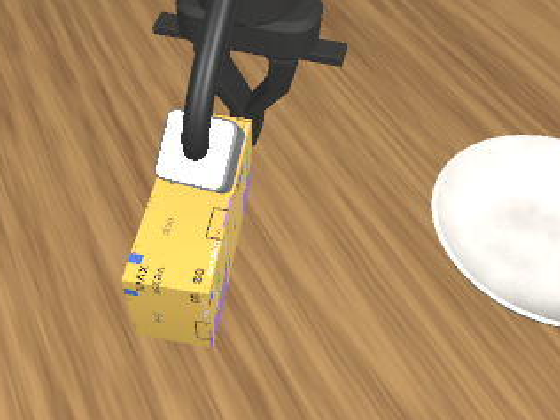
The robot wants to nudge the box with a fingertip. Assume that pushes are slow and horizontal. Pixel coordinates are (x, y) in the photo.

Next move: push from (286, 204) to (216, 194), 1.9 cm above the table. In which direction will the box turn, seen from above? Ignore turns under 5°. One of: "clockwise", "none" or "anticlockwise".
anticlockwise
